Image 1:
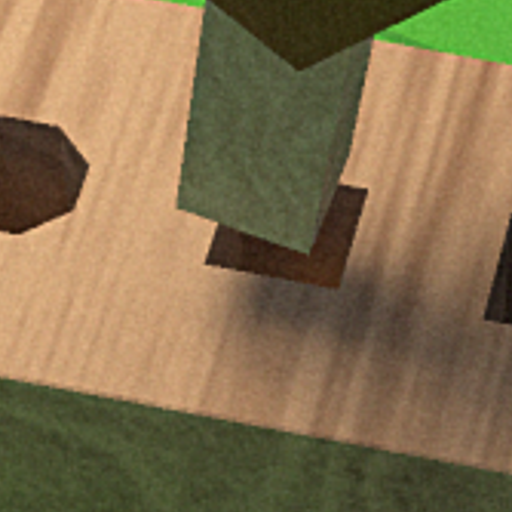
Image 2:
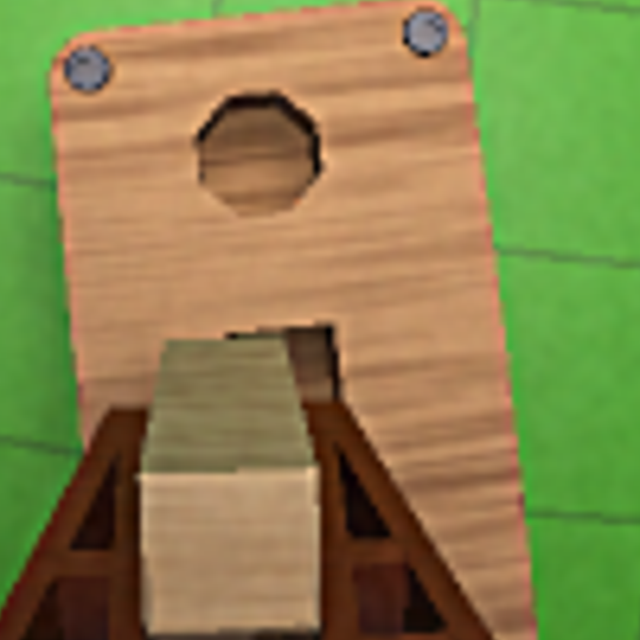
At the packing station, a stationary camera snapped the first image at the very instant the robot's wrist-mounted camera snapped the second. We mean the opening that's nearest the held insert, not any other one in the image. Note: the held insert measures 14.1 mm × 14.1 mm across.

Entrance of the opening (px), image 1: x=287, y=226
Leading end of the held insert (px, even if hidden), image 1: x=262, y=186
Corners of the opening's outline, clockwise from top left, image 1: x=236, y=164, x=369, y=189, x=338, y=289, x=203, y=264
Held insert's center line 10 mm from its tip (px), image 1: x=274, y=118
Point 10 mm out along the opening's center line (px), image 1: x=285, y=158
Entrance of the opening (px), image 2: x=284, y=383
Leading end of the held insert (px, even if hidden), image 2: x=225, y=393
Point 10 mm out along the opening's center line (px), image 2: x=287, y=389
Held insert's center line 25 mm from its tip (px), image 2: x=227, y=445
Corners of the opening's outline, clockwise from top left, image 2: x=222, y=334, x=334, y=322, x=346, y=431, x=233, y=444
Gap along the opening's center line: 13.7 mm
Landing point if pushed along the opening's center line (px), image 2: x=225, y=386
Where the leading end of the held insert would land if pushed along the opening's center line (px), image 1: x=265, y=278
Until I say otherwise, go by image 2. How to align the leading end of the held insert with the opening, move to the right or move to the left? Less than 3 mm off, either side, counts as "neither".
Right
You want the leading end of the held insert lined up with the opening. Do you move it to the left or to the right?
Right
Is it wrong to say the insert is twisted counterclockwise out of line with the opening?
Yes
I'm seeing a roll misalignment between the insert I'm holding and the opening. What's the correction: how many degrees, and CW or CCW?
4° CCW
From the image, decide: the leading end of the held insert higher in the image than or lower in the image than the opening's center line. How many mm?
0.2 mm lower
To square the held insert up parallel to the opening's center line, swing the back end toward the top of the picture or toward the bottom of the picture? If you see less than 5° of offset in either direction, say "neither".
Up
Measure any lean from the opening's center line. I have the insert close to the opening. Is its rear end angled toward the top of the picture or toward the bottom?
Bottom
